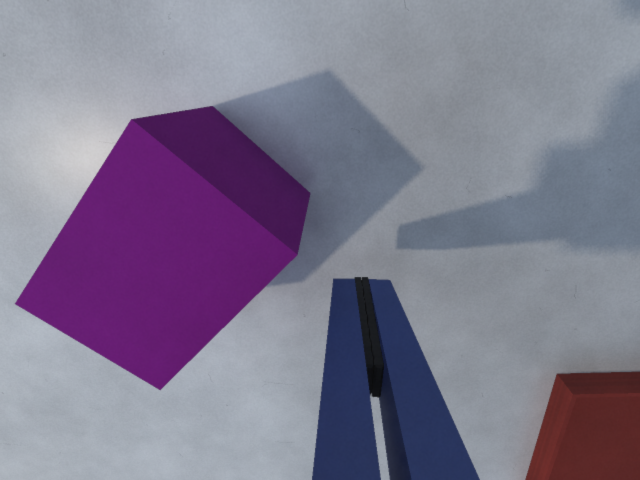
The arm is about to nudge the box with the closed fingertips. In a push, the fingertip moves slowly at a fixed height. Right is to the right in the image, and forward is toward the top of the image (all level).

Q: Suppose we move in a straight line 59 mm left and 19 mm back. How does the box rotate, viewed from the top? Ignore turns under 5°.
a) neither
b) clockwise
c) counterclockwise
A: b
